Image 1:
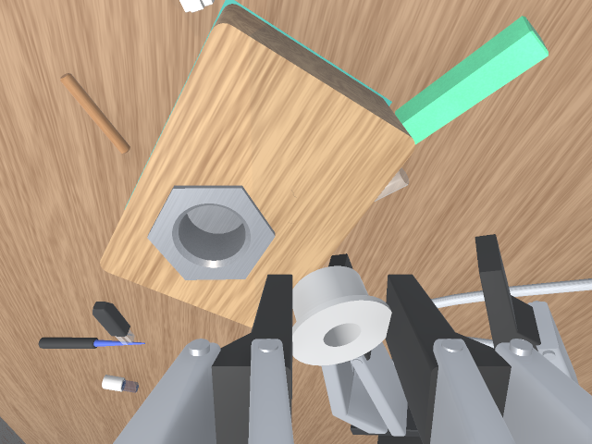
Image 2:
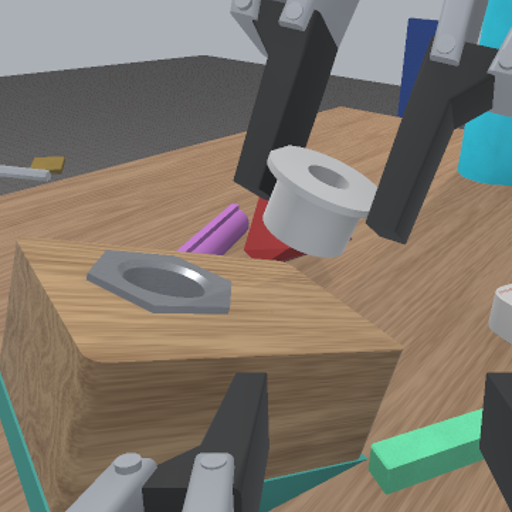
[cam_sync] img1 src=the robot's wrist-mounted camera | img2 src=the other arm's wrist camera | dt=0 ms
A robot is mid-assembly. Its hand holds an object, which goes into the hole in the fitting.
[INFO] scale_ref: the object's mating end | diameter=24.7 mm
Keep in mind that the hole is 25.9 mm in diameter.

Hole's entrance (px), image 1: (211, 237)
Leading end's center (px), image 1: (326, 291)
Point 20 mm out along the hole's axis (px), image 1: (206, 269)
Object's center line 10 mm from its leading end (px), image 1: (335, 315)
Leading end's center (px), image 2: (304, 231)
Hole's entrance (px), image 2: (166, 277)
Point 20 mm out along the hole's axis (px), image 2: (179, 218)
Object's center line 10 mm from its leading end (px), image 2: (318, 201)
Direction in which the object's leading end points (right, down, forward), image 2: [-0.39, 0.76, 0.51]
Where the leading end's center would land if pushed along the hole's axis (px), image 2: (273, 330)
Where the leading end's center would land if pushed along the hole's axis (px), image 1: (317, 238)

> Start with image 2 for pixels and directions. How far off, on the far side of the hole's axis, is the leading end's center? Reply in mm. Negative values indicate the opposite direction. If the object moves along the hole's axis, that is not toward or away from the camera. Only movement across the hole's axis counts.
-20

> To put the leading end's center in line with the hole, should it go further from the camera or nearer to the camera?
Further

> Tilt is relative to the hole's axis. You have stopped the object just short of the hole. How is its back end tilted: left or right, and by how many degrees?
Right, 4.8°

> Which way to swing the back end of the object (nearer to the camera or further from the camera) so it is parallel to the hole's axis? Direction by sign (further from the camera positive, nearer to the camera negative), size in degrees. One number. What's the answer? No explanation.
13.5

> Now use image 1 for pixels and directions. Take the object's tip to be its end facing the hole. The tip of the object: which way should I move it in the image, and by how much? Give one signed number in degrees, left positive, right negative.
-10.5°

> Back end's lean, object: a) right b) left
a
